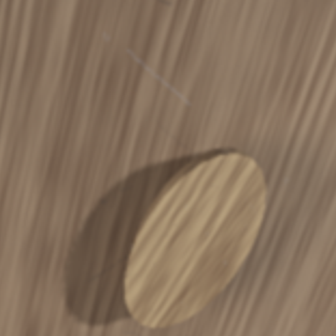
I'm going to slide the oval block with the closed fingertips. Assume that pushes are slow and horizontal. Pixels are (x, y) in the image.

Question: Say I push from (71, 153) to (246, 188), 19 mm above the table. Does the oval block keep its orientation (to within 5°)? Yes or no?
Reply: No
